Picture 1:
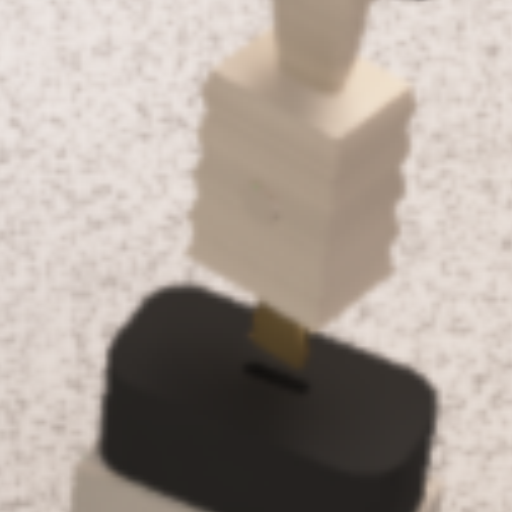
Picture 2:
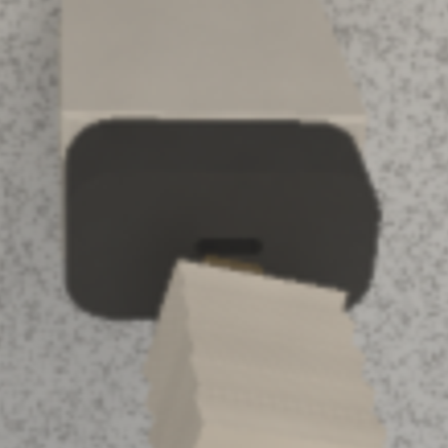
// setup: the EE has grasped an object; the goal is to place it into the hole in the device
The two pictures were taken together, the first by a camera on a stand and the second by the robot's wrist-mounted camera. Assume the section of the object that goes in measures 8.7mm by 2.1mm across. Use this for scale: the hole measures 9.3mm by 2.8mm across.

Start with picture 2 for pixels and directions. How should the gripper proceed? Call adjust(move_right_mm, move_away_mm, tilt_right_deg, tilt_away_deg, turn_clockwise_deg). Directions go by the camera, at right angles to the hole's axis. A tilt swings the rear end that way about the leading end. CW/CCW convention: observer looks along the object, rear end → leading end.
adjust(0.0, -0.3, 0, -1, -13)
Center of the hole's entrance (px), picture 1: (276, 377)
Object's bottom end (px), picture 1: (279, 351)
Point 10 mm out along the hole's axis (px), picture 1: (283, 319)
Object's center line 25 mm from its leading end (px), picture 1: (296, 203)
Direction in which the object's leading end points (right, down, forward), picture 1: [-0.05, 0.85, 0.52]
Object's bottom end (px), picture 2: (231, 266)
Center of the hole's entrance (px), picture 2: (228, 247)
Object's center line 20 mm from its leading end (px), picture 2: (248, 355)
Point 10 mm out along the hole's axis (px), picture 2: (236, 286)
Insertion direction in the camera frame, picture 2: [-0.17, -0.46, 0.87]
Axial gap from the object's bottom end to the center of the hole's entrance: 4.7 mm
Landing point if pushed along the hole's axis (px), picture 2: (228, 249)
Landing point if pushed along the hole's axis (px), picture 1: (275, 379)
